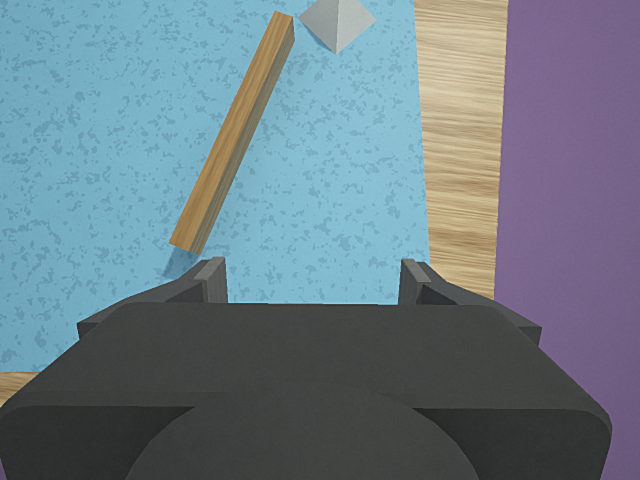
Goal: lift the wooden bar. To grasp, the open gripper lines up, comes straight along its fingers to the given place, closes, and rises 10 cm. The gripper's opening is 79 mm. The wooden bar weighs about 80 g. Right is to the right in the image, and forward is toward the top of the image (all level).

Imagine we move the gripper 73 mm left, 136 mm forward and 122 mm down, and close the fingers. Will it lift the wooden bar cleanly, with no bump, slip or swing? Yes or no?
No

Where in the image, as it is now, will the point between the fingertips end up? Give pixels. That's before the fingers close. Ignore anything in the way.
(230, 129)

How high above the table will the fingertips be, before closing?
36 mm

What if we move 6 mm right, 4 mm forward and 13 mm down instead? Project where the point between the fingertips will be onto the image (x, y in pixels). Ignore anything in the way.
(325, 277)

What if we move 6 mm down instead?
(313, 284)

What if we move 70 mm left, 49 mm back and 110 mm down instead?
(221, 354)

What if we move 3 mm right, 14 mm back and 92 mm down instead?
(319, 308)

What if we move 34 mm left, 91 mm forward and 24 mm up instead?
(234, 71)

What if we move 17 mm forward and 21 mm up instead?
(312, 241)

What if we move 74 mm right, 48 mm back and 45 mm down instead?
(444, 371)
